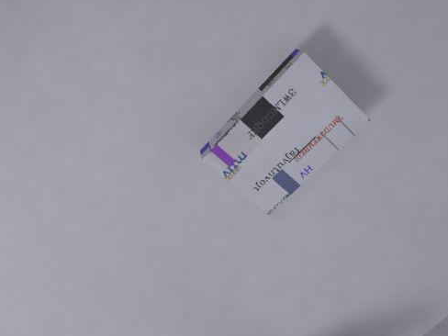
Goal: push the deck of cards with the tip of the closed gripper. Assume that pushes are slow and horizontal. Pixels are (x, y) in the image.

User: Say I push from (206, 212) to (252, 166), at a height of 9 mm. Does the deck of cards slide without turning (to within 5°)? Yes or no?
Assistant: Yes
